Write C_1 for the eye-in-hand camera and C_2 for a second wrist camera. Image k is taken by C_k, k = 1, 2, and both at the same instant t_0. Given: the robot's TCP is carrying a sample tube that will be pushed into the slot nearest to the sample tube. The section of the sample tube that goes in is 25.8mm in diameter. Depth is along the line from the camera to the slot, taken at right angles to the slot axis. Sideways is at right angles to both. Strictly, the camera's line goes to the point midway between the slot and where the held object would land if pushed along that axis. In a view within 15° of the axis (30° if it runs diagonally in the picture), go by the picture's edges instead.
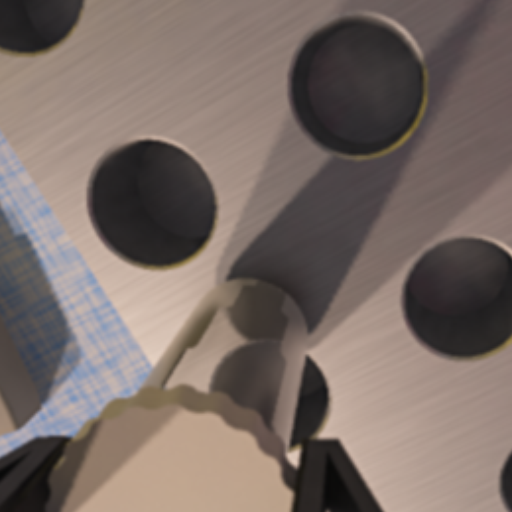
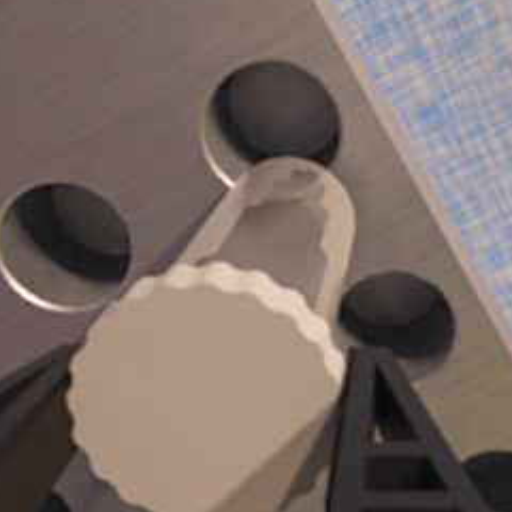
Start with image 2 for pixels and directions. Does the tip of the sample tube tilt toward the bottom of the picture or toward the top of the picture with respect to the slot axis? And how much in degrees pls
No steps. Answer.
0°
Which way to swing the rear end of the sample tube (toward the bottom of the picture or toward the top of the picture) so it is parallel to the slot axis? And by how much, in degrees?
0°
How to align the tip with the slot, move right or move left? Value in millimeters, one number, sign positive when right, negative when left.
-3.3
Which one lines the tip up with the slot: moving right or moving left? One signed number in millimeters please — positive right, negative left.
-3.3
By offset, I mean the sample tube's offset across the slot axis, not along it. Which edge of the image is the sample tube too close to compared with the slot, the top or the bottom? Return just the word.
bottom
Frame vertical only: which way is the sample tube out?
Toward the bottom
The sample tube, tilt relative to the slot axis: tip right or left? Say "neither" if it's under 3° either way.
neither
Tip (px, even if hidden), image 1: (248, 335)
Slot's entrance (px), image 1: (270, 398)
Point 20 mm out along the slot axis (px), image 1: (256, 432)
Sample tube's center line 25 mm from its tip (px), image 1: (232, 374)
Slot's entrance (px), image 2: (271, 131)
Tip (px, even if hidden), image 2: (290, 219)
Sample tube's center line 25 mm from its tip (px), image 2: (272, 260)
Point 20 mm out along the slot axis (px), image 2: (260, 153)
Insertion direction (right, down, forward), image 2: [-0.04, -0.35, 0.94]
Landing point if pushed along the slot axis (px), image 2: (292, 212)
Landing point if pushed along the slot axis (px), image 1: (253, 328)
